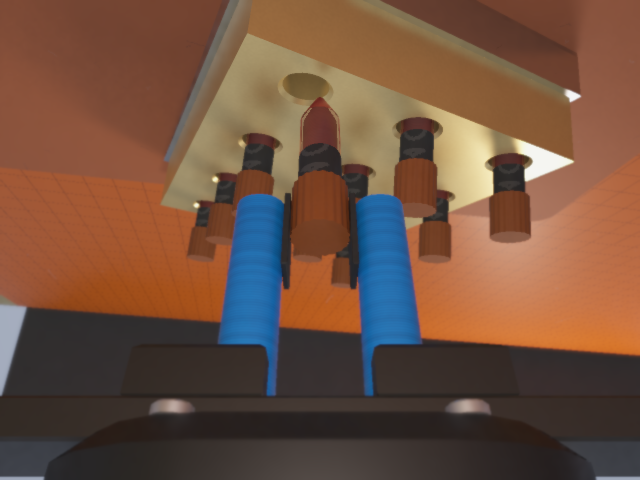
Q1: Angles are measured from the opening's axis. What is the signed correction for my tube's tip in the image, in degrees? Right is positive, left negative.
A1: 3.3°
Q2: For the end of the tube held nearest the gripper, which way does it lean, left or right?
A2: right
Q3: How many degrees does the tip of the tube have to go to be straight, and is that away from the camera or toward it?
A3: 21.6°, toward the camera
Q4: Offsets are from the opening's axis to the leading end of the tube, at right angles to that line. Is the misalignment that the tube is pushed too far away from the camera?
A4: No
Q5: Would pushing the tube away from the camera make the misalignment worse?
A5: No
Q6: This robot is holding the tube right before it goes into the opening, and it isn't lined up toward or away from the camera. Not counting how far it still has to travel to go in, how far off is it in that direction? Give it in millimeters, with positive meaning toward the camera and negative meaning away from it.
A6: +2.8 mm
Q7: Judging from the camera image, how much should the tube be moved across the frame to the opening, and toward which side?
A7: 4.1 mm toward the left
